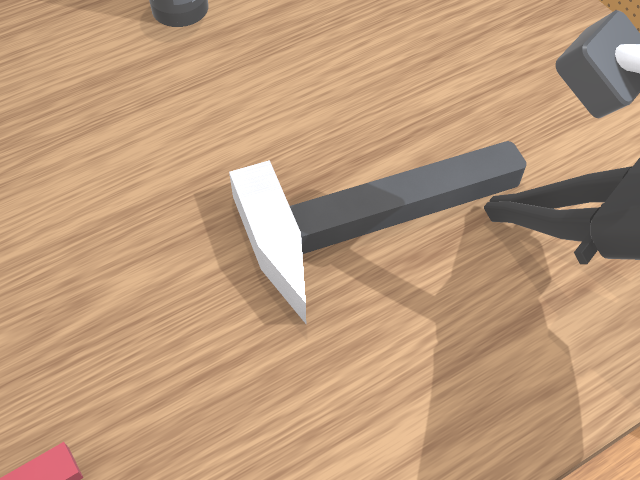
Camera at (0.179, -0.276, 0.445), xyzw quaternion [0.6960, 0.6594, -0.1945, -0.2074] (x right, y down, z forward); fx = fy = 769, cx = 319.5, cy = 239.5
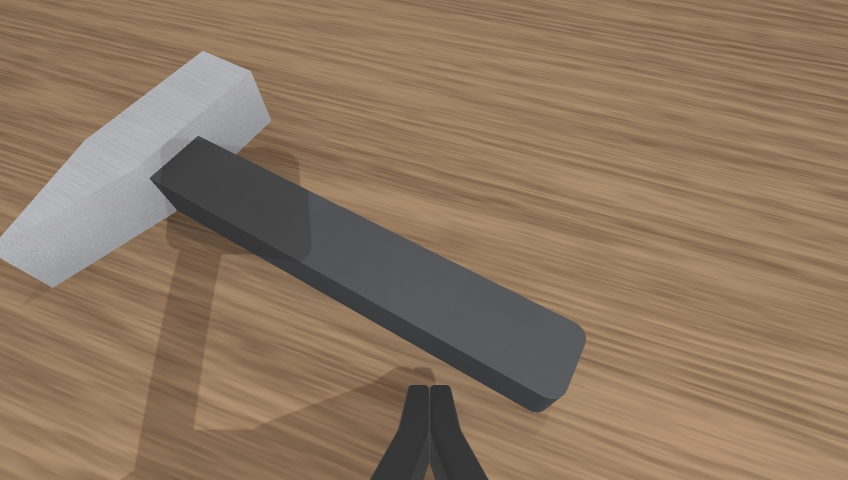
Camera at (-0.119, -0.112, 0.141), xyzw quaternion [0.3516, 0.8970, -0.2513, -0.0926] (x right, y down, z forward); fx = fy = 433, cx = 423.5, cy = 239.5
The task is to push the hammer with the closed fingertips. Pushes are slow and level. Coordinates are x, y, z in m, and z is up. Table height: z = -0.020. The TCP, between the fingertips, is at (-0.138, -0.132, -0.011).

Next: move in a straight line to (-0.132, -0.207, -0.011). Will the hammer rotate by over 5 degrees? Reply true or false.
false

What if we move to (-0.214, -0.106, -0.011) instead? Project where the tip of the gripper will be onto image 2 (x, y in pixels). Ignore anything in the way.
(628, 309)

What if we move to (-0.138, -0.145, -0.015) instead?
(404, 377)

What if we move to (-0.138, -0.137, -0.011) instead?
(418, 391)
